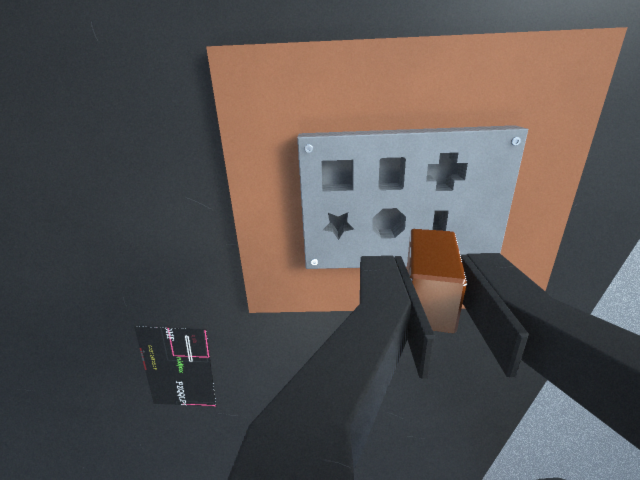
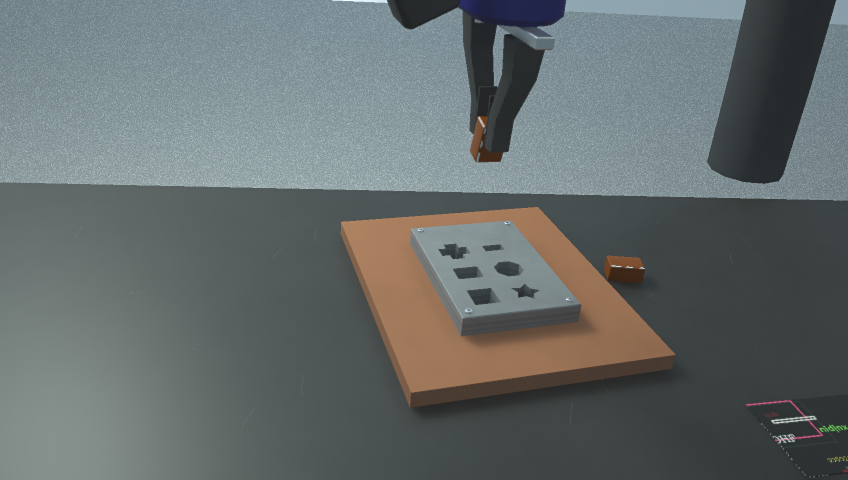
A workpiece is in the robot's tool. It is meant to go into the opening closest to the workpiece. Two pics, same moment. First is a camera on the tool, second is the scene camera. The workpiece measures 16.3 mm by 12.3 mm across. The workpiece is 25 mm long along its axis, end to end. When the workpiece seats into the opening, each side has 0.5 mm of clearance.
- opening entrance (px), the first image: (391, 174)
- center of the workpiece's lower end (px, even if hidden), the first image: (429, 253)
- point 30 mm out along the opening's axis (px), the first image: (404, 192)
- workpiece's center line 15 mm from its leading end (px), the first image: (432, 282)
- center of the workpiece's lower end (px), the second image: (485, 156)
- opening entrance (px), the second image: (468, 272)
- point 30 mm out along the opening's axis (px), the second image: (472, 231)
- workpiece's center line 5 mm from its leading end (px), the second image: (486, 149)
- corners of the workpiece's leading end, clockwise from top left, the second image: (470, 151), (493, 151), (499, 162), (476, 162)
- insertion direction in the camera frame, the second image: [-0.06, 0.87, 0.48]
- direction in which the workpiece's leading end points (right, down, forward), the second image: [-0.16, 0.74, 0.65]
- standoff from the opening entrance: 82.0 mm
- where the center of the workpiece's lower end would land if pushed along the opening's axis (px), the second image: (471, 275)
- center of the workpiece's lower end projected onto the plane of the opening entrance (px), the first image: (384, 176)
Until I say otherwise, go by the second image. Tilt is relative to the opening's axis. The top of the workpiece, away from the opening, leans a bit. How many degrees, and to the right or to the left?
7° to the right
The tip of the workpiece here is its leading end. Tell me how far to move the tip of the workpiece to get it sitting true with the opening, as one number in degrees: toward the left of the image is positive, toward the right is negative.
-7°
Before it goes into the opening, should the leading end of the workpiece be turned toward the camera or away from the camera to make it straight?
toward
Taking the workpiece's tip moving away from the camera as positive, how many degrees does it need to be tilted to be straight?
-11°
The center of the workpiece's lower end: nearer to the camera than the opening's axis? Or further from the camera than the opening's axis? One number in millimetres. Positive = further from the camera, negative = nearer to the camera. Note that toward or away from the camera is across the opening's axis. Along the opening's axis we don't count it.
-3.0
